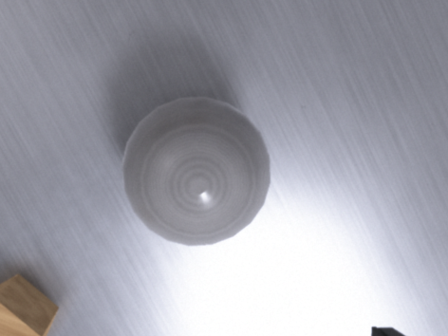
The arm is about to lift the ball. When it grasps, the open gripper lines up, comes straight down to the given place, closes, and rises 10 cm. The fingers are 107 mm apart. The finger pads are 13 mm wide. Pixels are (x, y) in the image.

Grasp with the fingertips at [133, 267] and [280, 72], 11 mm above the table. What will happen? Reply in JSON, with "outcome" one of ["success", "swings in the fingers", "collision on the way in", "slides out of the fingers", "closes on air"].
{"outcome": "success"}
